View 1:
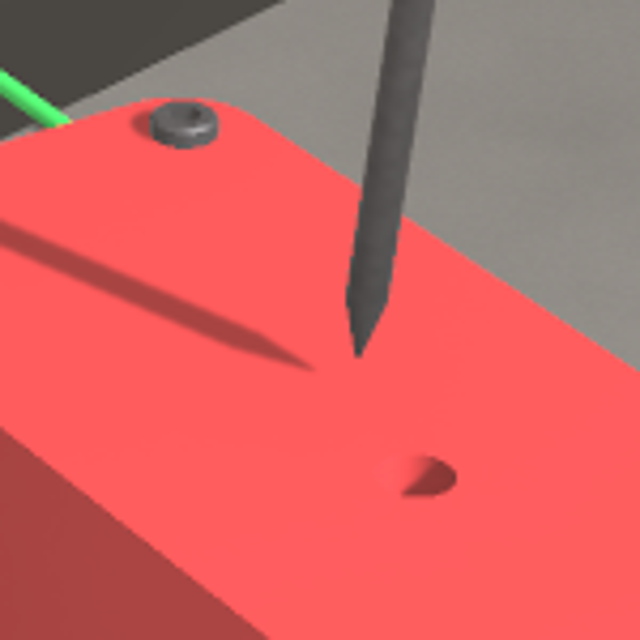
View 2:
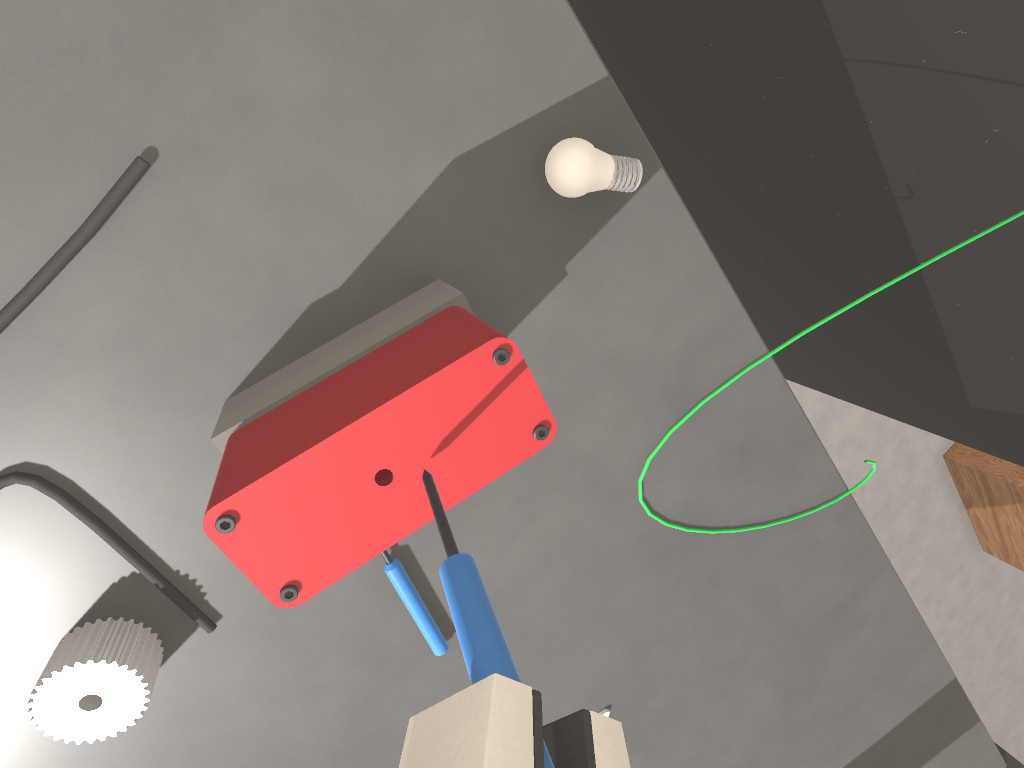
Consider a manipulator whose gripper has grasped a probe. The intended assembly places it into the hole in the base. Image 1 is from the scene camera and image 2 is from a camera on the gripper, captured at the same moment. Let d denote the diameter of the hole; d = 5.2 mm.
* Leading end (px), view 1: (357, 355)
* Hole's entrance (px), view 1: (414, 475)
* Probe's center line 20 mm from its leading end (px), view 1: (401, 79)
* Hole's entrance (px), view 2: (384, 477)
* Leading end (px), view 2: (424, 469)
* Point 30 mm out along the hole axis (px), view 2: (401, 536)
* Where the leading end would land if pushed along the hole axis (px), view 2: (422, 466)
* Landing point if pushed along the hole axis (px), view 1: (356, 387)
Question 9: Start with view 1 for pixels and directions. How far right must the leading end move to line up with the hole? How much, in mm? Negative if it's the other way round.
3.9
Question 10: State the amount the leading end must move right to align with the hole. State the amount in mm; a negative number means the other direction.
3.9
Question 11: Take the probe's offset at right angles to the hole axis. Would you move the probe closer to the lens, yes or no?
Yes
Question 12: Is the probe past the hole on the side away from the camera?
Yes
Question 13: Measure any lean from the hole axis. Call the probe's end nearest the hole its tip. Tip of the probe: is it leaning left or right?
Left.
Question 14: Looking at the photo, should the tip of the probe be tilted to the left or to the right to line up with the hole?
To the right.
